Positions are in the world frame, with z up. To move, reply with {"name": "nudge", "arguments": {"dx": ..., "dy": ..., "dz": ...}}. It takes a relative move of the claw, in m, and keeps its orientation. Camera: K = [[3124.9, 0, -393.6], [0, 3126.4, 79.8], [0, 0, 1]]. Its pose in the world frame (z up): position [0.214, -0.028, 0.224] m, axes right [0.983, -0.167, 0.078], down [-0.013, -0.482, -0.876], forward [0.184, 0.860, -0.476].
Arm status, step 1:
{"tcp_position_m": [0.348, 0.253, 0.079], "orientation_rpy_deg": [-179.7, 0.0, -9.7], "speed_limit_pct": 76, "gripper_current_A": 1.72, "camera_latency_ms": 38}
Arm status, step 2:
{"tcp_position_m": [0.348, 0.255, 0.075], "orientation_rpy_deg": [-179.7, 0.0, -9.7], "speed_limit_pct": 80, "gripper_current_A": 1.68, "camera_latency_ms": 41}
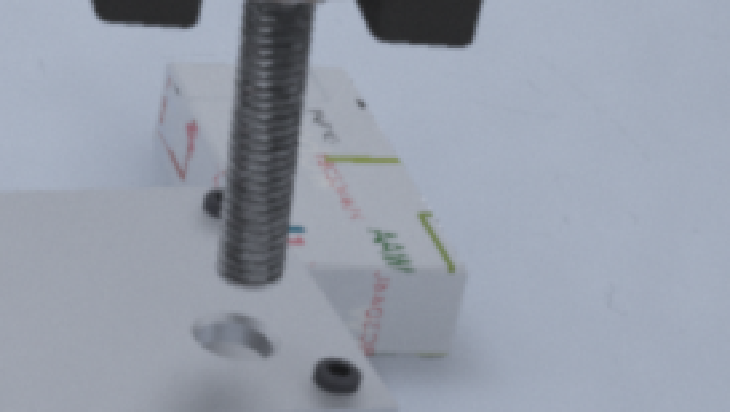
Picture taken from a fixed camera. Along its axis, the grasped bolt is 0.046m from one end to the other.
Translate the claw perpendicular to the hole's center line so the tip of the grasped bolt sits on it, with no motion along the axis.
{"name": "nudge", "arguments": {"dx": 0.000, "dy": 0.000, "dz": 0.000}}
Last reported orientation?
[-179.7, 0.0, -9.7]
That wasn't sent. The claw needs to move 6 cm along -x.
{"name": "nudge", "arguments": {"dx": -0.060, "dy": 0.000, "dz": 0.000}}
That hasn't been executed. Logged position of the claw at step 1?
[0.348, 0.253, 0.079]
